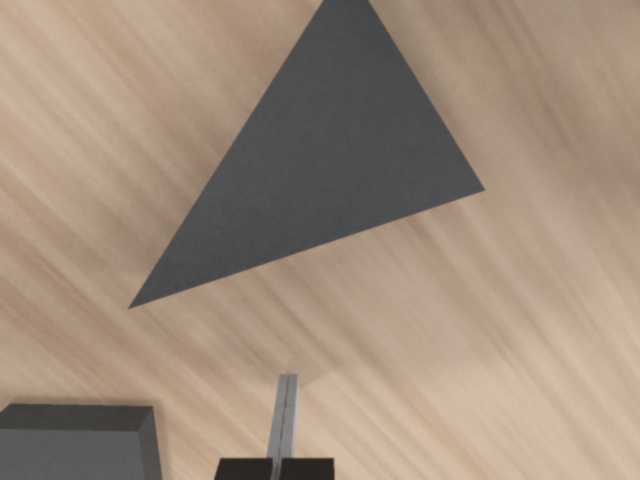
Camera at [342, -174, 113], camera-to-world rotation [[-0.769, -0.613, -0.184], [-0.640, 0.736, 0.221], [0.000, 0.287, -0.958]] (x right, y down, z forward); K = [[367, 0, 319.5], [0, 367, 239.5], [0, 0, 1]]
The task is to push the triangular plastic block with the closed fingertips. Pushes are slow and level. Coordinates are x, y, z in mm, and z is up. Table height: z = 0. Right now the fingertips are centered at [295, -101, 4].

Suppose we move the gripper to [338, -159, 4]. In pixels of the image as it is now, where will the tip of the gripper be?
[296, 180]

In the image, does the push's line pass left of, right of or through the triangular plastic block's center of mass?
Left of it

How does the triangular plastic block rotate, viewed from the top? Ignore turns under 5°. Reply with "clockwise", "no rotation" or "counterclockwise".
clockwise
